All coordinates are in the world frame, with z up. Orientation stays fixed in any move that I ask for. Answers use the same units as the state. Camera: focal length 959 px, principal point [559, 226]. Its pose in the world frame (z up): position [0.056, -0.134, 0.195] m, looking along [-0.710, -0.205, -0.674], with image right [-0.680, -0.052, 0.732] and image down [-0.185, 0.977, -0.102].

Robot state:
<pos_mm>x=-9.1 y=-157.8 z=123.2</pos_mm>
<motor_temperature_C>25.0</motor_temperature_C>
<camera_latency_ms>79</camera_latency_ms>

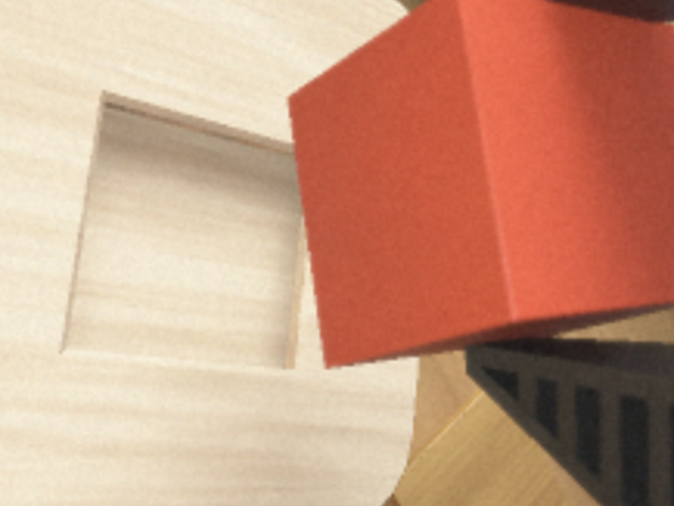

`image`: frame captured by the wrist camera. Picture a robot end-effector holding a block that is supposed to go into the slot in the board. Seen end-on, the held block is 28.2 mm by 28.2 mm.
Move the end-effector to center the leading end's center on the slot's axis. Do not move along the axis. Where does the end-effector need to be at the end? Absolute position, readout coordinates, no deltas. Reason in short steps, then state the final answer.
Now at x=-9.1 y=-157.8 z=123.2
Move by x=4.9 y=-1.0 z=0.0
x: -9.1 + 4.9 = -4.2
y: -157.8 - 1.0 = -158.8
z: 123.2 + 0.0 = 123.2
Answer: x=-4.2 y=-158.8 z=123.2
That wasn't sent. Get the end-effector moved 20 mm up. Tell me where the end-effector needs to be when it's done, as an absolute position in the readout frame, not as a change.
x=-9.1 y=-157.8 z=143.2
